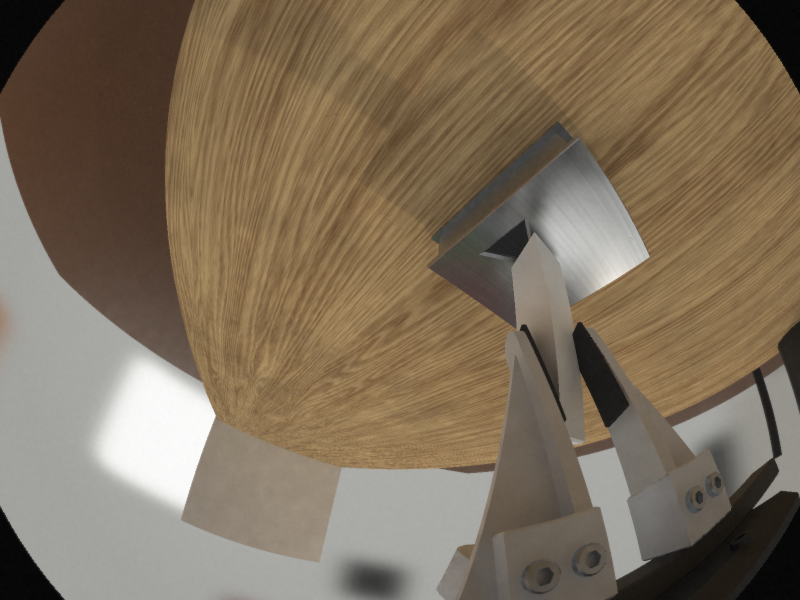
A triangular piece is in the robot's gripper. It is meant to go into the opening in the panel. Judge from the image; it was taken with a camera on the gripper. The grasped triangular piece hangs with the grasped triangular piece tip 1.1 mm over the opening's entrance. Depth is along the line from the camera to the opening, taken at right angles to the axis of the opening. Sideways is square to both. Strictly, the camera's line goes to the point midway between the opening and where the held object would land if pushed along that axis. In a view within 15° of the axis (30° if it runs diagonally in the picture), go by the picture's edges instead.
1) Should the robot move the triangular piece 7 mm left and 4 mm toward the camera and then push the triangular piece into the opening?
Not yet. Swing the triangular piece's back end 3 deg right and 5 deg toward the camera, pivoting on its tip. Twist it 26 deg clockwise, as seen from its back end. Then make that move, and slide it straight in.
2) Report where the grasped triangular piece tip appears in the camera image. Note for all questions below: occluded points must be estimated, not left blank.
(535, 253)
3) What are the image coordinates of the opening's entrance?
(514, 247)
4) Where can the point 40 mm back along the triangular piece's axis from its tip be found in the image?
(551, 361)
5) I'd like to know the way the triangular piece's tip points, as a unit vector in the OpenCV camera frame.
[0.17, -0.81, 0.57]
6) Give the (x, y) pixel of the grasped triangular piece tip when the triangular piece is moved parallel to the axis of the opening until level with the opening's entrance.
(534, 251)
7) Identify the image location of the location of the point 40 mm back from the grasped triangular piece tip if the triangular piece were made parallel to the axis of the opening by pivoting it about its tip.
(558, 354)
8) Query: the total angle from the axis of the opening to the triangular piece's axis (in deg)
6 deg
